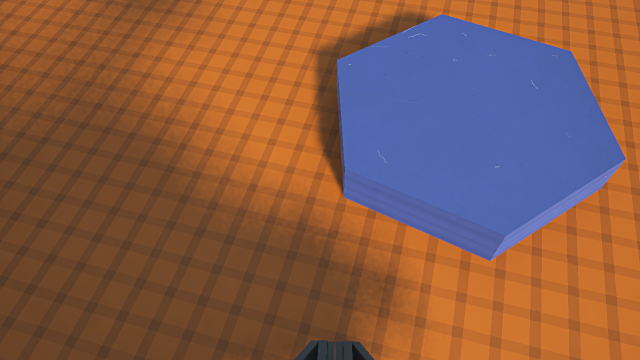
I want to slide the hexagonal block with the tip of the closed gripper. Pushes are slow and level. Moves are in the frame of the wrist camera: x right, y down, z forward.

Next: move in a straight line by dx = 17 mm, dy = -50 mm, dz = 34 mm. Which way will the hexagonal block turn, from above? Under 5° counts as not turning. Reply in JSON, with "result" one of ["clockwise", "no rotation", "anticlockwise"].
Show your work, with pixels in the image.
The push goes from (335, 355) to (389, 139).
In the image, it goes mostly up.
The center of mass is at (462, 121). Projected to the push's height, it's at (465, 114).
The push's line passes left of the center of mass.
Pushing up, left of the center of mass, turns it clockwise.
Answer: {"result": "clockwise"}

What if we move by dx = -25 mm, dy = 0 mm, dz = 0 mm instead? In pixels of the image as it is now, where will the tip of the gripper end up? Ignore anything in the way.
(219, 355)
